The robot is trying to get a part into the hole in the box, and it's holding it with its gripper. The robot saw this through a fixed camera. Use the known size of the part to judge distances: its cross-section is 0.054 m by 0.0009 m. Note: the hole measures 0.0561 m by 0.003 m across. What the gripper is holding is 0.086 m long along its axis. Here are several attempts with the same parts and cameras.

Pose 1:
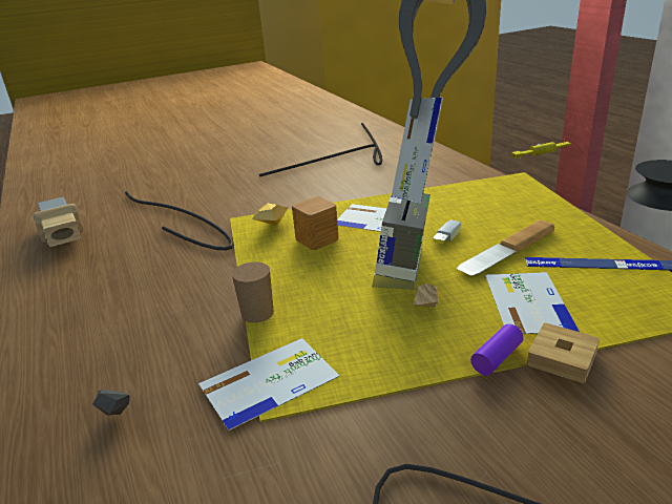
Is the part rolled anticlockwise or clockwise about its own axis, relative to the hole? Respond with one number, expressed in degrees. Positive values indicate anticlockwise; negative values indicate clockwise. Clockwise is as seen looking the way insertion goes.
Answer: 31
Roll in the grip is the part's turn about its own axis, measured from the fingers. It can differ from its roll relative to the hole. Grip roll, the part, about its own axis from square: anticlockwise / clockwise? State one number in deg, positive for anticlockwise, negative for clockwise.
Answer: 31
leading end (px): [405, 199]

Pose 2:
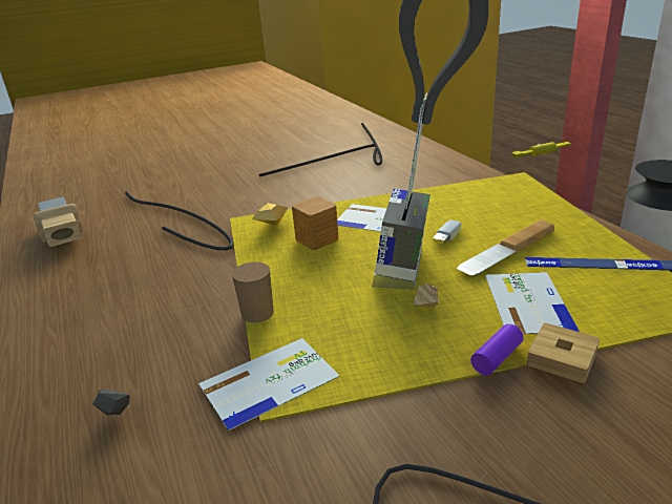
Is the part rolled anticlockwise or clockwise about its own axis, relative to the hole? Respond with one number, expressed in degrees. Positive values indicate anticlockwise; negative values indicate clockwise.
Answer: 0
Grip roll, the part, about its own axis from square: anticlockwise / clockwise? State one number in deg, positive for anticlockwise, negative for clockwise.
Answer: -7
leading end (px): [409, 197]

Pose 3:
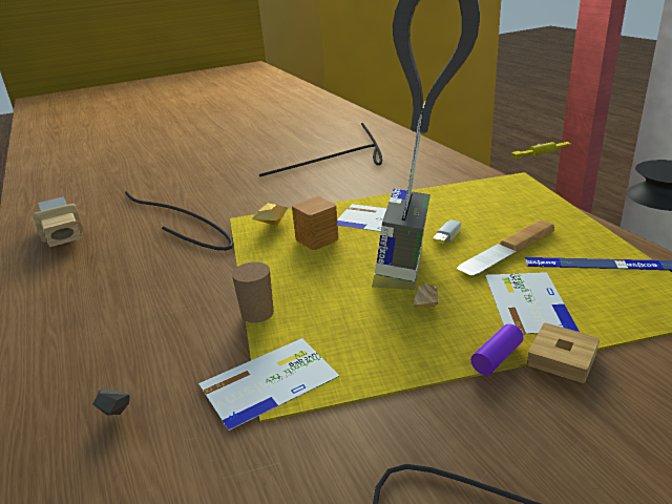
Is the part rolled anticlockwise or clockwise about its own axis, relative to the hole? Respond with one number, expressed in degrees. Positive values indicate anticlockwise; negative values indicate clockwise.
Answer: 0
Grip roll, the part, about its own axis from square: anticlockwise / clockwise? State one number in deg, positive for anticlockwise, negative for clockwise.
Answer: 0
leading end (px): [407, 205]

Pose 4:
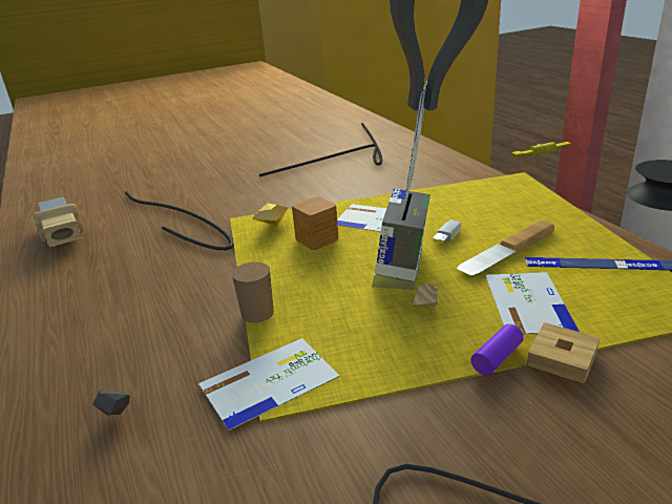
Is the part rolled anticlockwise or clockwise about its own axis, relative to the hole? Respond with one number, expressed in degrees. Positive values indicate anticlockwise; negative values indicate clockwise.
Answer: -1
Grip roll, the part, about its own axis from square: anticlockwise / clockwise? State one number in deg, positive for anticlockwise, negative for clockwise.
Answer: -30
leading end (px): [409, 188]

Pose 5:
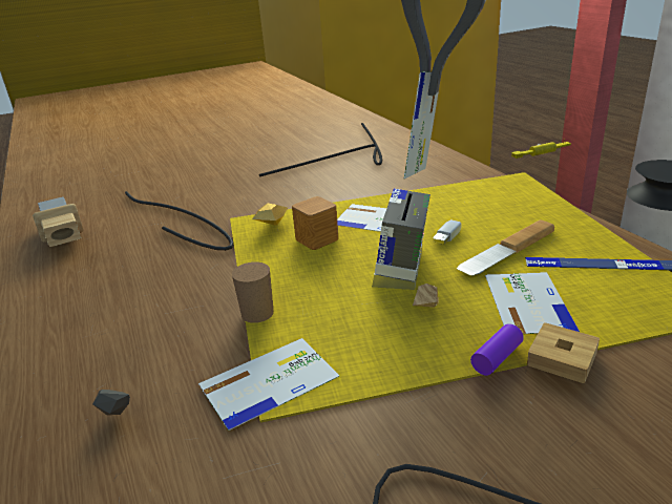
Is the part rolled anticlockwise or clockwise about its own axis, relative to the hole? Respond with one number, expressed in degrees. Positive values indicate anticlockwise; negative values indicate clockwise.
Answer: -15
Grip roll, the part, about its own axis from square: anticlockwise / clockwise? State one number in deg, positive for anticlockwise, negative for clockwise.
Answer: -8
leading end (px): [415, 173]

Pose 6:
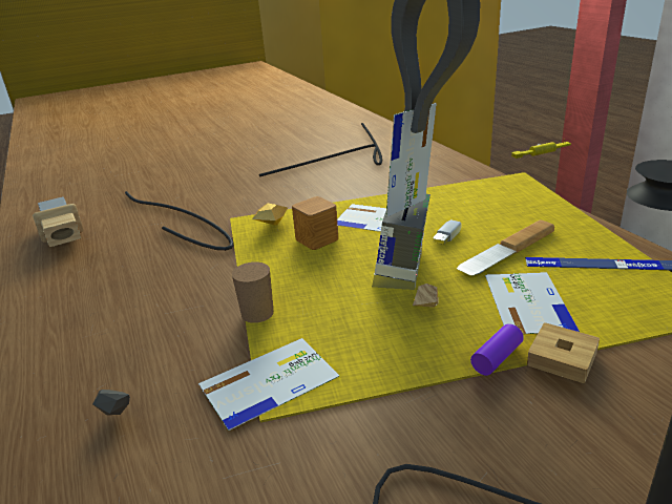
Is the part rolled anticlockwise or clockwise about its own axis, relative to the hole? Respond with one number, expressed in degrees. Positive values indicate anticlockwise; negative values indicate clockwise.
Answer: -31
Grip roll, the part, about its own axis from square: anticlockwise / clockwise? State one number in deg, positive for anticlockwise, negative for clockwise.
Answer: 0
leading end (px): [406, 208]
